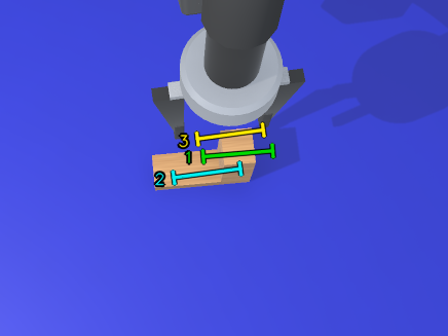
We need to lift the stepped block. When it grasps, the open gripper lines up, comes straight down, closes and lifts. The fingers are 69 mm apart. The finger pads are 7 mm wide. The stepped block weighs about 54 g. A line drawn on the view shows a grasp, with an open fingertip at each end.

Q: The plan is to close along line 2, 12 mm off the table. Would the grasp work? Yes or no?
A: No
